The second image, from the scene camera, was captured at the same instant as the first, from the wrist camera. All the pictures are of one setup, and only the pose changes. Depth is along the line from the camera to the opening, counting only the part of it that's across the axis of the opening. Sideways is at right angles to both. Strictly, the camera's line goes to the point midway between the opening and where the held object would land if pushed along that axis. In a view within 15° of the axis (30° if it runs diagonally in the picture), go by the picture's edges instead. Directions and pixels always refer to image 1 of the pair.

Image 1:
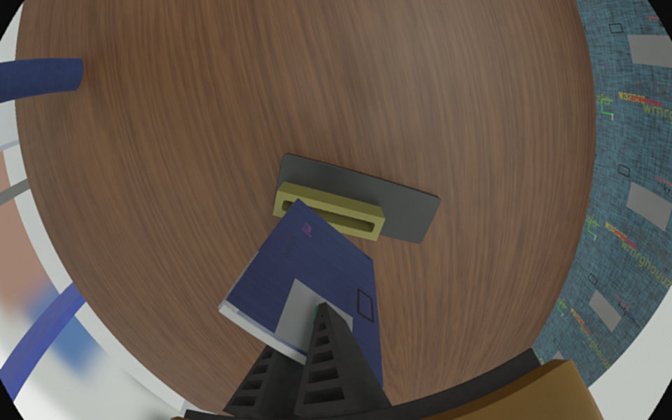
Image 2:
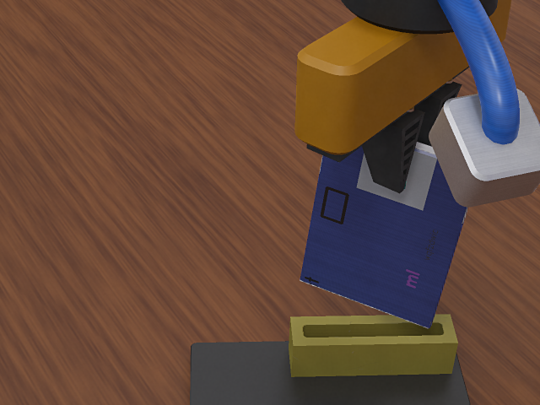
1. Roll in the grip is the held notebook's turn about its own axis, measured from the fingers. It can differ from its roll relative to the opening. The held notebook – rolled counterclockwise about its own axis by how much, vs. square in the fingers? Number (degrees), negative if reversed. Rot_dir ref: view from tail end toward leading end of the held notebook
16
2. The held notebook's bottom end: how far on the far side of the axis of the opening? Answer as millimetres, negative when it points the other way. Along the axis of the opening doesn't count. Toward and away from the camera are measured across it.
3.2
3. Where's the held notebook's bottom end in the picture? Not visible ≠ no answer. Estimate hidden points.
[334, 232]
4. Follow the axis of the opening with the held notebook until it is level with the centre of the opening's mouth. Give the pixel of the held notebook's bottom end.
[335, 221]

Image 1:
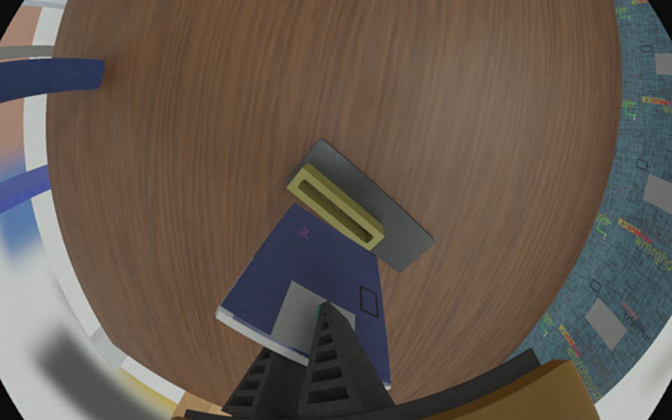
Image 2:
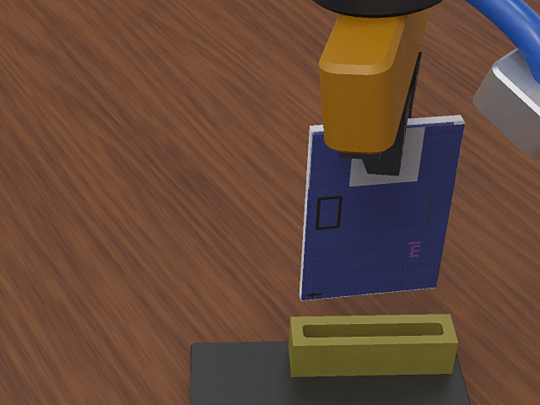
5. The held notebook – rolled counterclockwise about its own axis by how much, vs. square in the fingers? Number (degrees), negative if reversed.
24
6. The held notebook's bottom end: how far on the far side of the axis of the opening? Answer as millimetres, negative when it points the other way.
6.1
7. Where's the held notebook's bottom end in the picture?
[334, 232]
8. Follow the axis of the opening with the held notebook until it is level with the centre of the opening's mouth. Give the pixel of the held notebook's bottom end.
[337, 219]

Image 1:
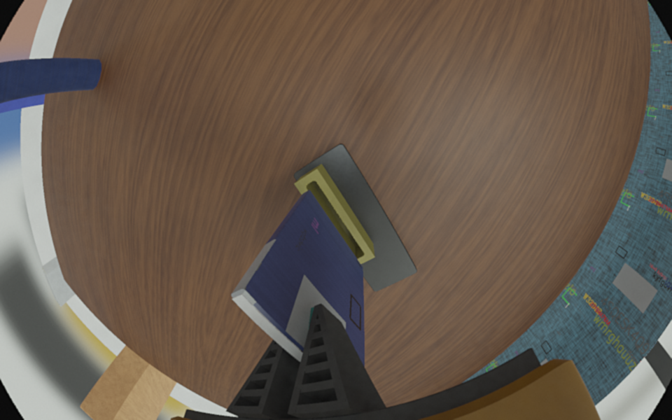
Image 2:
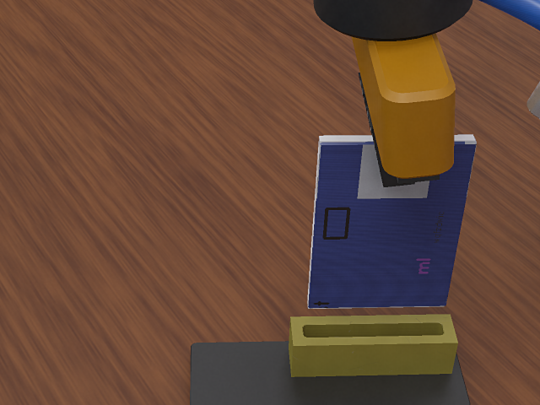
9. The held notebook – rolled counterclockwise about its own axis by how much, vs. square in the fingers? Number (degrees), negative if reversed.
0
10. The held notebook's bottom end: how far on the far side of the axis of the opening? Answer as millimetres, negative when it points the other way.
0.0
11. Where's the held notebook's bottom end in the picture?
[334, 232]
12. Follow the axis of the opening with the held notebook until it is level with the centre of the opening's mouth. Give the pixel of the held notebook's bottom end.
[336, 222]

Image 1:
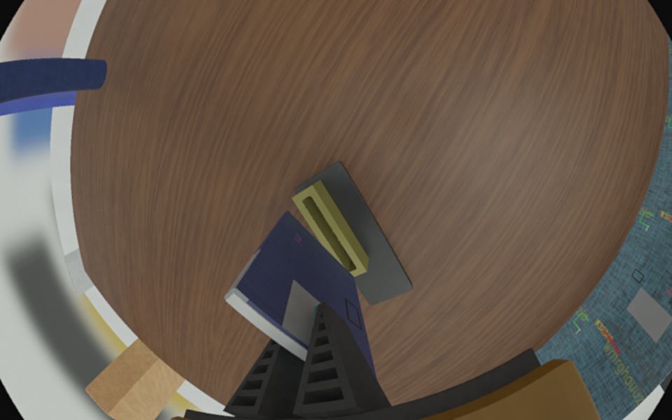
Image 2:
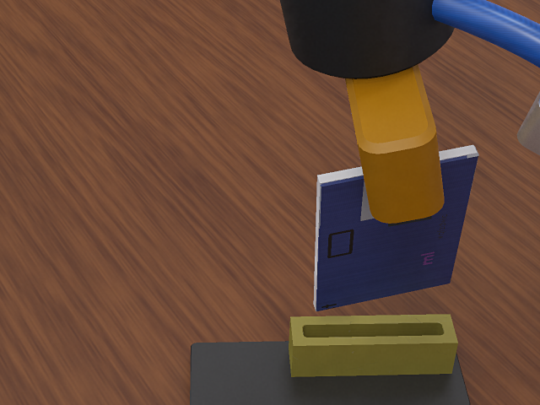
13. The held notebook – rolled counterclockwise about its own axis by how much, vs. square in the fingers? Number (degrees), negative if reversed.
10
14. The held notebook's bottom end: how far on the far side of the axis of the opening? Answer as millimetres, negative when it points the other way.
0.0
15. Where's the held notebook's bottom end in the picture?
[319, 247]
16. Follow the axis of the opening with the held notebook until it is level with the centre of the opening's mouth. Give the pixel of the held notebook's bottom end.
[327, 234]

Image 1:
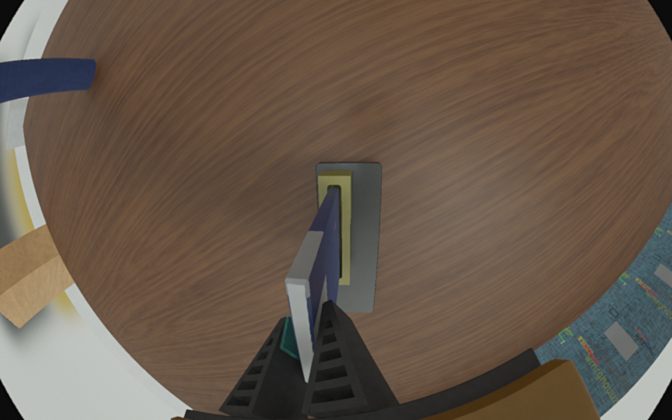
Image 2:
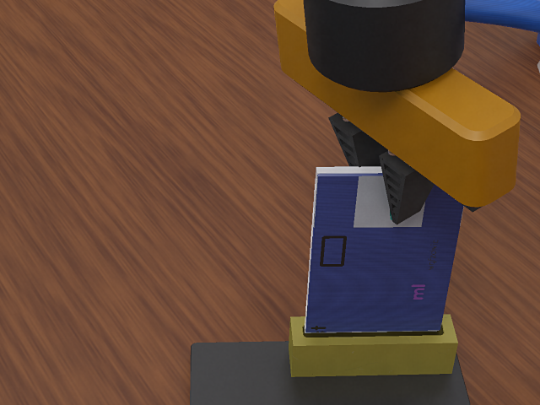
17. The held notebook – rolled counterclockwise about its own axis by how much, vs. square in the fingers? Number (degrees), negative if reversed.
-31
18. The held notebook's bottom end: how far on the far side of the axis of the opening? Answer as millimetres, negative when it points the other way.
0.5
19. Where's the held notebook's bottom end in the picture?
[334, 236]
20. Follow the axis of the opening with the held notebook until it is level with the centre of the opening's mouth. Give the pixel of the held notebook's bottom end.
[334, 236]
